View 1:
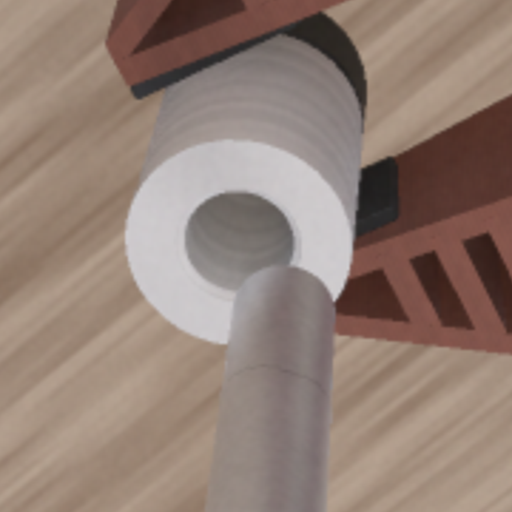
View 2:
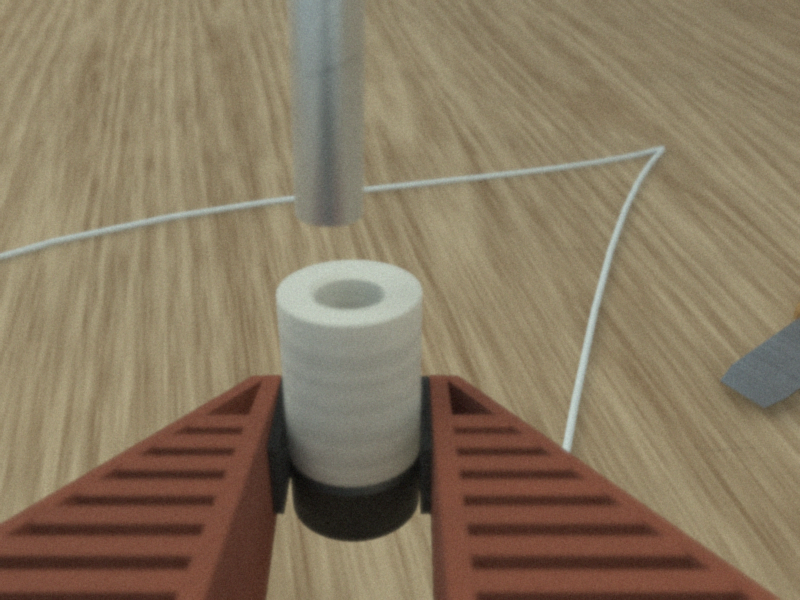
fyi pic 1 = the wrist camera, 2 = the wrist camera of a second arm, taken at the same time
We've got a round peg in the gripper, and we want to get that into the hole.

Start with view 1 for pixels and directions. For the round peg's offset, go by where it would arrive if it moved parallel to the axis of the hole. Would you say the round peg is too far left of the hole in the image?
No
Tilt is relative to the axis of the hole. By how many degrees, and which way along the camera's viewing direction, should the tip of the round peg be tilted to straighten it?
3° toward the camera
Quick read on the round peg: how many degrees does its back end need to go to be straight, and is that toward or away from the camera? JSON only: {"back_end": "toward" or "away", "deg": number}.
{"back_end": "away", "deg": 3}
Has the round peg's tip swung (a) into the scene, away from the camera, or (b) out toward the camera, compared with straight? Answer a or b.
a
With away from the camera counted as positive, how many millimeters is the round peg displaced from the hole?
-0.9 mm
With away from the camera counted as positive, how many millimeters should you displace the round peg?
0.9 mm
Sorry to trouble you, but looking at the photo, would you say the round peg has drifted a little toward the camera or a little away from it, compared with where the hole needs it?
toward
